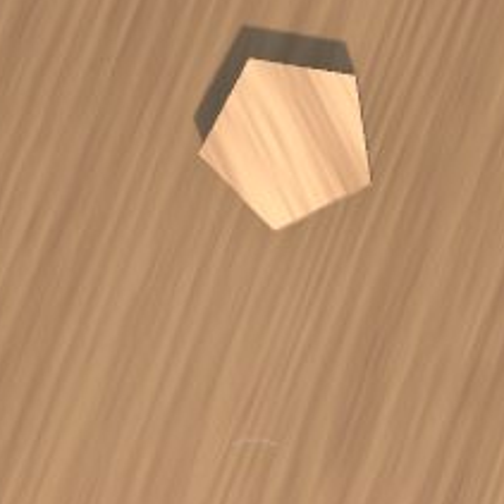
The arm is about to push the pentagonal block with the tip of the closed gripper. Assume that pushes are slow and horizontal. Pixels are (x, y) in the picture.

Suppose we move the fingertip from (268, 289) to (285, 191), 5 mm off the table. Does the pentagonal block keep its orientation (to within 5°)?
Yes
